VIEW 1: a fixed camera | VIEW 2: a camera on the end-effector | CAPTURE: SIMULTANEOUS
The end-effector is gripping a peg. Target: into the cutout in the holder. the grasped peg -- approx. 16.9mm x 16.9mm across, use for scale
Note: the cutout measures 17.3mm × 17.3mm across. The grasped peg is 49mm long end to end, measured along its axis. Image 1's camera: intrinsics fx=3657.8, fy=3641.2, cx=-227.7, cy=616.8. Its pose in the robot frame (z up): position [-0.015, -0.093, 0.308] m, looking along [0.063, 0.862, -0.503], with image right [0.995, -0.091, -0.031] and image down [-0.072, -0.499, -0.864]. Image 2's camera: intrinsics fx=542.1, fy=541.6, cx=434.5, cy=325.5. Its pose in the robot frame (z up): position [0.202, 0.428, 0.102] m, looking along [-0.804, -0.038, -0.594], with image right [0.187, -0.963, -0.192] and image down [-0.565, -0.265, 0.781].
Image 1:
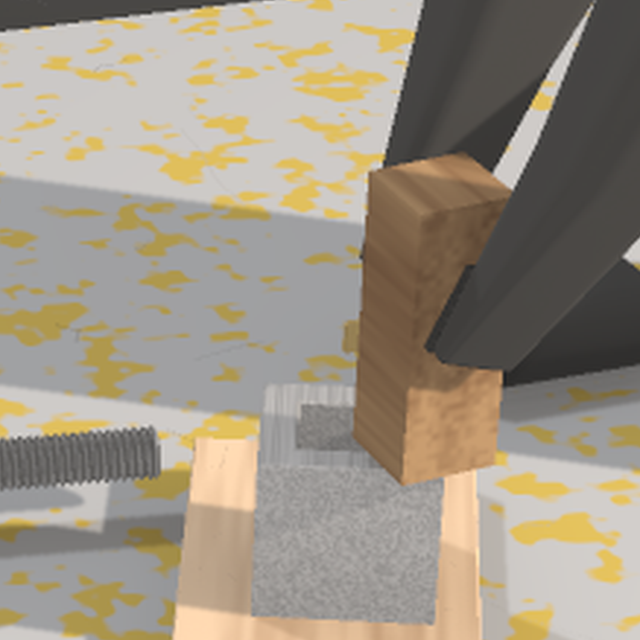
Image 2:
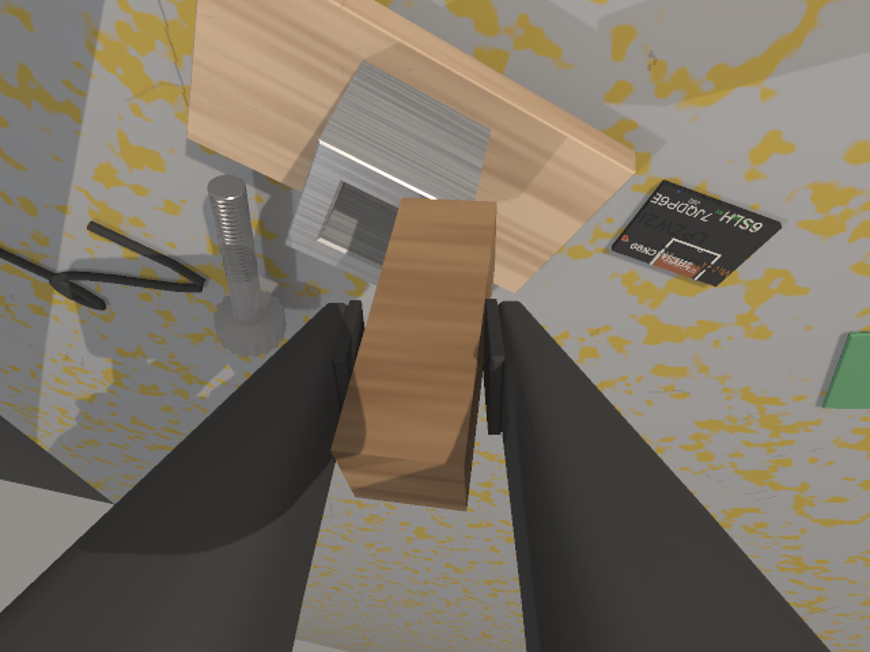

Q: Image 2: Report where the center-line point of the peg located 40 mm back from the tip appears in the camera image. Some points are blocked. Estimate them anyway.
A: (414, 426)
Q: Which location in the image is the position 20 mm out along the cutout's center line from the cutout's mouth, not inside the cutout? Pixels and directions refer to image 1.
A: (357, 318)
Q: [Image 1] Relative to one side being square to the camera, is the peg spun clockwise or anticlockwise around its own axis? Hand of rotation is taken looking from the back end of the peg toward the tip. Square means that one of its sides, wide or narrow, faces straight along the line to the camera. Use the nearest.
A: anticlockwise
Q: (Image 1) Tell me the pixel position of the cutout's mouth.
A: (351, 426)
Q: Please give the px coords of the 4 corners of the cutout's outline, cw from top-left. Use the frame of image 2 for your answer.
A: (342, 183), (425, 224), (393, 273), (319, 239)
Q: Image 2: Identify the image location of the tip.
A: (450, 234)
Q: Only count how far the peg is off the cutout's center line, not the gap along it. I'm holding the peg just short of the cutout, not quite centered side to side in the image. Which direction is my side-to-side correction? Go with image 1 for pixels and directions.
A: Leftward.
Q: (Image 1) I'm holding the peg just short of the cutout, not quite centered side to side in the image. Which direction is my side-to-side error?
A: Rightward.
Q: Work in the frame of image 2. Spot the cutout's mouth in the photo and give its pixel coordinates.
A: (370, 232)
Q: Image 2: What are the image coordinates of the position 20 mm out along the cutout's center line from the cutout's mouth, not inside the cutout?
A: (341, 307)
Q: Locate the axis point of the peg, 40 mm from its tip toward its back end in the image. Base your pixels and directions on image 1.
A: (439, 232)
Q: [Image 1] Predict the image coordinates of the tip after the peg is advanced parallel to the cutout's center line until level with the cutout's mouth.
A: (422, 466)
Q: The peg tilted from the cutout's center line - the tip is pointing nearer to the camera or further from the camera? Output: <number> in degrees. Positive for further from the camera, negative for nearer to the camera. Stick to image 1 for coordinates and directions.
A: 2.6
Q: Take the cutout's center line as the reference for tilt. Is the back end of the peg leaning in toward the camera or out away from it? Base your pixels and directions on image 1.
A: toward
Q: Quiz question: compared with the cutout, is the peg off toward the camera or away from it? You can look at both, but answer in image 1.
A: Toward it
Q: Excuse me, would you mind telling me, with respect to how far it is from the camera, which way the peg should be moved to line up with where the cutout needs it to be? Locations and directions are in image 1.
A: Farther from the camera
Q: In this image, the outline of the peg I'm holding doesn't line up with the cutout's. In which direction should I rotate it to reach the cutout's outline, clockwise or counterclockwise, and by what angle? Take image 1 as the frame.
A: Clockwise, 28.6°.
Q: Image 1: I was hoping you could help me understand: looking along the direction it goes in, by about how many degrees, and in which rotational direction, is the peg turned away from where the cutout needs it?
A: 28.6° counterclockwise
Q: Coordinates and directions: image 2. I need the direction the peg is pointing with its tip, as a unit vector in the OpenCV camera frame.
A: [0.15, -0.80, 0.59]
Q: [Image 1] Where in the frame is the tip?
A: (423, 451)
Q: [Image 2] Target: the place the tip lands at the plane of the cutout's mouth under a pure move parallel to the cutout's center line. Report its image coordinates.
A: (453, 225)
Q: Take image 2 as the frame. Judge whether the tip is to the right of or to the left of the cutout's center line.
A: right
